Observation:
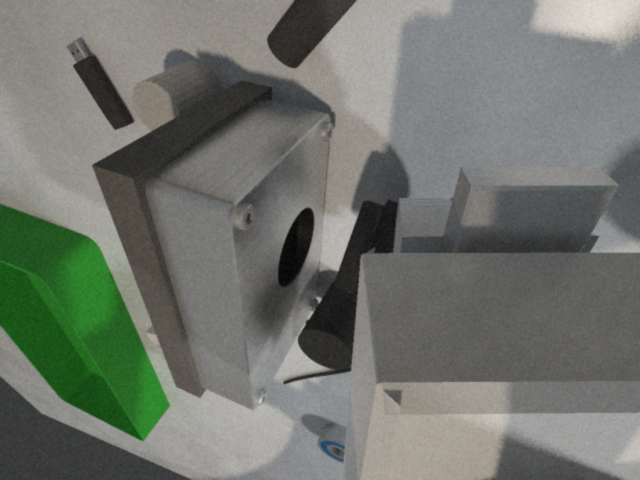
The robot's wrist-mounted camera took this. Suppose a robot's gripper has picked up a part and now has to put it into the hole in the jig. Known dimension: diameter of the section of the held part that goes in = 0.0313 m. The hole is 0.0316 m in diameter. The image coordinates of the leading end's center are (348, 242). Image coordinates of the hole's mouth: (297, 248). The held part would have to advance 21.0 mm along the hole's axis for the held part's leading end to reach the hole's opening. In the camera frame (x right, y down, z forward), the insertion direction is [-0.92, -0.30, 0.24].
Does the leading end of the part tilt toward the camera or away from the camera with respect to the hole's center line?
Toward
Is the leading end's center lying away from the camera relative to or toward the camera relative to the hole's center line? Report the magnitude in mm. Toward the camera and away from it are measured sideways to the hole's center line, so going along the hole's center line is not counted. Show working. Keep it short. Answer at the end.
Leading end at (348, 242), hole at (297, 248)
Gap along the axis ≈ 21.0 mm
Pushed straight in, it lands at (292, 224)
Its miss has a component of 11.4 px toward the camera
Scale that way ≈ 0.87 px/mm
Offset = 11.4 / 0.87 = 13.1 mm
=> 13.1 mm toward
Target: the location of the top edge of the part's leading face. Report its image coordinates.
(363, 201)
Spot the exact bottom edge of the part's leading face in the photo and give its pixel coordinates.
(334, 283)
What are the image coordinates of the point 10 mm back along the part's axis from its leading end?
(376, 252)
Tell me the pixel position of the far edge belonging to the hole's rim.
(308, 250)
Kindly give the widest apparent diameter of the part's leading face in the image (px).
88
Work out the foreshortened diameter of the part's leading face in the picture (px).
2
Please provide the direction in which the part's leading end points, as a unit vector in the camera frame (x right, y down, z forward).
[-0.94, -0.33, 0.03]
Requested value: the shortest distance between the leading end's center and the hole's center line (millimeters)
15.1
